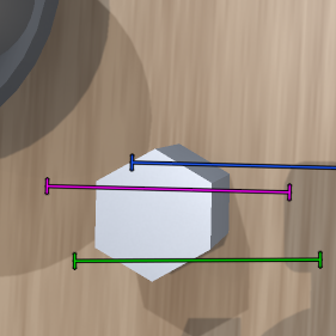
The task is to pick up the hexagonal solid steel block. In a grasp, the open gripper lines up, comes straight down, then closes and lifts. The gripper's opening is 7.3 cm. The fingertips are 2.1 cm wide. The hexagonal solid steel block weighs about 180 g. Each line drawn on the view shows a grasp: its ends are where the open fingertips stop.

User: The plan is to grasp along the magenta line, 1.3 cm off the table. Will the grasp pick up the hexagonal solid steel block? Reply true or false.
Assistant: true
